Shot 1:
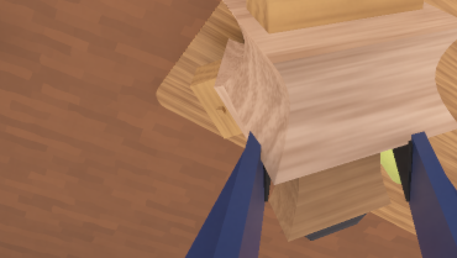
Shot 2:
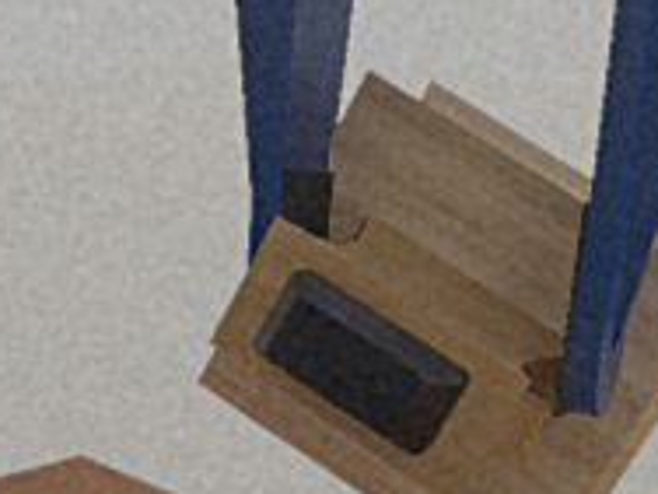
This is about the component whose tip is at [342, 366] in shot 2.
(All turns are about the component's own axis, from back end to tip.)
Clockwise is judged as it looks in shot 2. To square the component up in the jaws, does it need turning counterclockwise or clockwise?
Counterclockwise
